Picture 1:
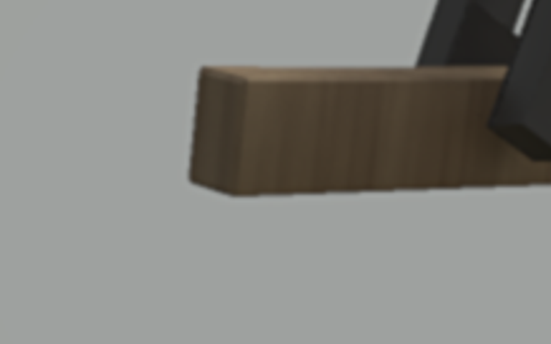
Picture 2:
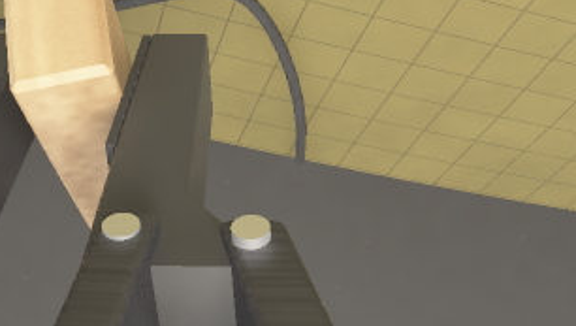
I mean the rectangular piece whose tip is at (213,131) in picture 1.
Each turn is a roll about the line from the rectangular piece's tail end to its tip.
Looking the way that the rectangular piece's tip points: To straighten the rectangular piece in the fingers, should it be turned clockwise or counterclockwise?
clockwise
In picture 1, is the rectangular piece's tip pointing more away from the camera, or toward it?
toward
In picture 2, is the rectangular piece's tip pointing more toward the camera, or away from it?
away
